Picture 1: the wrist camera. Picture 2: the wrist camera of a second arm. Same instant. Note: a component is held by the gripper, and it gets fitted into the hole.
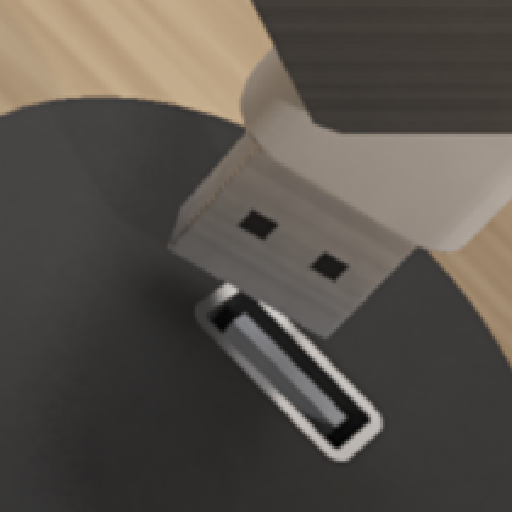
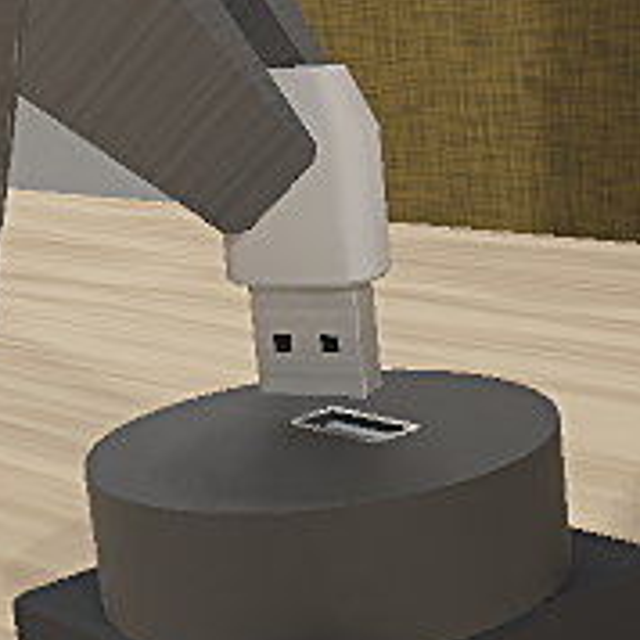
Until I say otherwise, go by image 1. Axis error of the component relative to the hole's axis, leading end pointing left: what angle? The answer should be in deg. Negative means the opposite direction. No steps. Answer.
+1
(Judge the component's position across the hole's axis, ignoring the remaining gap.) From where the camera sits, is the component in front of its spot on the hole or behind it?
behind
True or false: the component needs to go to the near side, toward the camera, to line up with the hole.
True
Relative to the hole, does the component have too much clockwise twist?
No.
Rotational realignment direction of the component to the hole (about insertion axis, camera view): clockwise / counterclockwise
clockwise
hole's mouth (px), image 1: [289, 368]
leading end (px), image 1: [253, 274]
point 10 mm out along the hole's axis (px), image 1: [372, 279]
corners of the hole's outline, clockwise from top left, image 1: [203, 315], [243, 287], [373, 419], [336, 452]
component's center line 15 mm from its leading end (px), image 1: [381, 135]
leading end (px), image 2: [321, 391]
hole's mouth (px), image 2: [353, 424]
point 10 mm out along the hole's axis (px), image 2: [342, 328]
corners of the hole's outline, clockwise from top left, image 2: [296, 422], [332, 410], [411, 427], [375, 440]
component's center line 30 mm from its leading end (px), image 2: [290, 99]
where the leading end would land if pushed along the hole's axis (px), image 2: [323, 413]
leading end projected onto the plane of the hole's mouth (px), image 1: [234, 295]
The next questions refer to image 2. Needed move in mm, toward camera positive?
5 mm
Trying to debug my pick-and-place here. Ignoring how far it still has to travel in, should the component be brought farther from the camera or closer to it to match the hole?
Closer
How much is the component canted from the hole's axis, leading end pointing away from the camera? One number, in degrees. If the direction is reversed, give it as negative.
+1
